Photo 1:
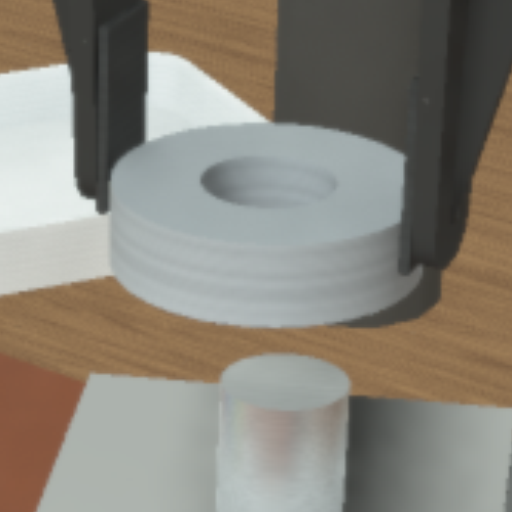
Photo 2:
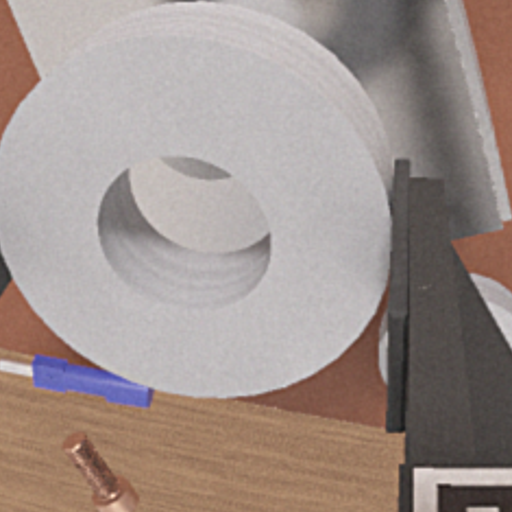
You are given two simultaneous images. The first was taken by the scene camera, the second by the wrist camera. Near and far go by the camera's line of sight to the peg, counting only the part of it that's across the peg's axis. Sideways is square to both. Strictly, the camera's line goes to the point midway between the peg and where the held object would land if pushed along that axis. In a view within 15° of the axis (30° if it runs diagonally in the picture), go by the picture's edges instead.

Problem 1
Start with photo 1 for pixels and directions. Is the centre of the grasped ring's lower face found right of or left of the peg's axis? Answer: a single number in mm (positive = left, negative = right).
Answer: 4.3

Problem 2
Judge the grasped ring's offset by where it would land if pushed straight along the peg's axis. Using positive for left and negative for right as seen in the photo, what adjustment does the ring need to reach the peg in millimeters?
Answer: -4.3 mm

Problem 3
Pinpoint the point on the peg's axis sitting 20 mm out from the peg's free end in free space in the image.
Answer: (289, 276)

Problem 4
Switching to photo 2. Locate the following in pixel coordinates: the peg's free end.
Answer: (204, 119)

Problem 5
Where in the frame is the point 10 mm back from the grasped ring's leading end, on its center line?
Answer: (191, 218)

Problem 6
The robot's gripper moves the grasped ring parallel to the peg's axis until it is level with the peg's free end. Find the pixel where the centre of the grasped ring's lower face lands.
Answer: (234, 124)

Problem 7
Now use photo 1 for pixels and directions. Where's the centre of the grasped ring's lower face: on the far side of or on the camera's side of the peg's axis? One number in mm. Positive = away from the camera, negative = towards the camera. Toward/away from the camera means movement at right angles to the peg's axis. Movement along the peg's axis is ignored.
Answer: 2.8

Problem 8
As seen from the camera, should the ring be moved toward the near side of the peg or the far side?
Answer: near

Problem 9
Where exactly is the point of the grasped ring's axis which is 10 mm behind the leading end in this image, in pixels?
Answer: (267, 208)

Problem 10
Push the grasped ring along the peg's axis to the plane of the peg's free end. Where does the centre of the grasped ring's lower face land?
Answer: (260, 373)

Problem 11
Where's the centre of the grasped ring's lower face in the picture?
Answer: (265, 262)

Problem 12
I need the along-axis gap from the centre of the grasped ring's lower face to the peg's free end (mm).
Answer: 21.3

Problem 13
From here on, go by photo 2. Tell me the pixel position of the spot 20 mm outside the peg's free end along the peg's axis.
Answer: (174, 173)

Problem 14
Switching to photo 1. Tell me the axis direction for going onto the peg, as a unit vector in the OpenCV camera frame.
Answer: [0.01, 0.88, 0.48]

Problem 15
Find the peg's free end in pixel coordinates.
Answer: (285, 381)

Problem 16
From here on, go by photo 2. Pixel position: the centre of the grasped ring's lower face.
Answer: (207, 184)
